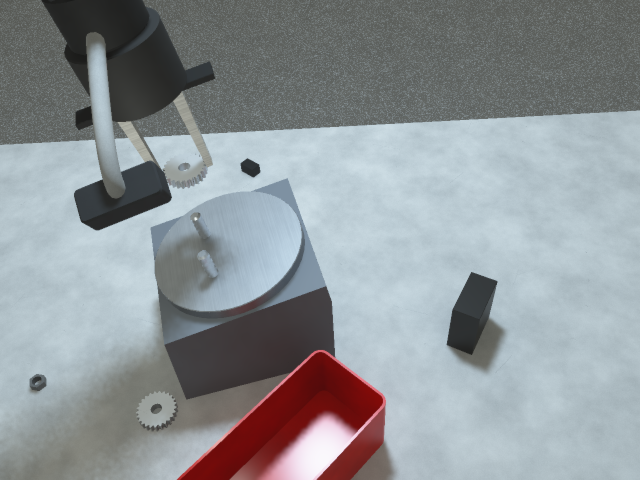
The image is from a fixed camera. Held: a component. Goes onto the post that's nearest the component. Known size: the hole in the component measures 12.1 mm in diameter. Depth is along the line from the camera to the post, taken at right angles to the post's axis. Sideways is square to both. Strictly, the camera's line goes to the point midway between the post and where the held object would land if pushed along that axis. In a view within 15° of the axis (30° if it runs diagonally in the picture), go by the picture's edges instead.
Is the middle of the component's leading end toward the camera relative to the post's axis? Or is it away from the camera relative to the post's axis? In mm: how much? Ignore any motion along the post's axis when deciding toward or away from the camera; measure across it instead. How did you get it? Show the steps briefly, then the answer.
Leading end at [186, 173], post at [194, 215]
Gap along the axis ≈ 45.8 mm
Pushed straight on, it lands at [202, 204]
Its miss has a component of 5.6 px away from the camera
Scale that way ≈ 0.63 px/mm
Offset = 5.6 / 0.63 = 8.9 mm
Answer: away, 8.9 mm
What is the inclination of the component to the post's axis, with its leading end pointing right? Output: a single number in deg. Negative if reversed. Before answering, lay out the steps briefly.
Leading end at [186, 173]
10 mm back along its center line: [184, 166]
If it were straight, that would be at [182, 166]
The difference has a component of 1.3 px right
At about 1.02 px/mm, that's 1.3 / 1.02 = 1.3 mm
Its tail end leans asin(1.3 / 10) = 7° that way, so its leading end points left
Answer: -7
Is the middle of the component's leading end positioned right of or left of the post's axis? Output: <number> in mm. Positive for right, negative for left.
12.6
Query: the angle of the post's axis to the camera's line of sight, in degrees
49 degrees
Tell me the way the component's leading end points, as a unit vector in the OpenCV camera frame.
[0.08, 0.65, 0.76]
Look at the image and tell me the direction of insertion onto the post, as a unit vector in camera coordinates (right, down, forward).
[0.22, 0.64, 0.74]
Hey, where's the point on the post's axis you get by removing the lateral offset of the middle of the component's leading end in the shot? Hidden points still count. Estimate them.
[177, 184]
